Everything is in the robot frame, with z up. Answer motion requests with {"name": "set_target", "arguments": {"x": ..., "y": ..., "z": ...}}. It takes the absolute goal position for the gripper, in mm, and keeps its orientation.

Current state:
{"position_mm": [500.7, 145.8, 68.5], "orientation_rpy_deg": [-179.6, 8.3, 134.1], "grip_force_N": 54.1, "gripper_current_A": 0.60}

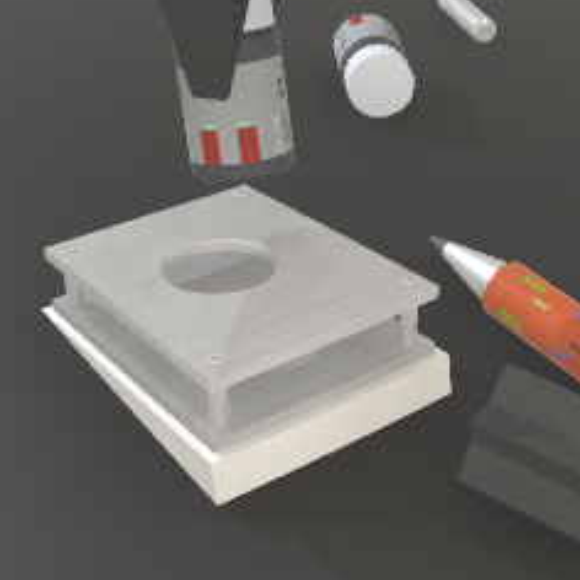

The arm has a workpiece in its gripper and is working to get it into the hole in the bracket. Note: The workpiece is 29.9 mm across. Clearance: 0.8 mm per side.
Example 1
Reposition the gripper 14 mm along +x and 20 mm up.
{"name": "set_target", "arguments": {"x": 514.7, "y": 145.8, "z": 88.5}}
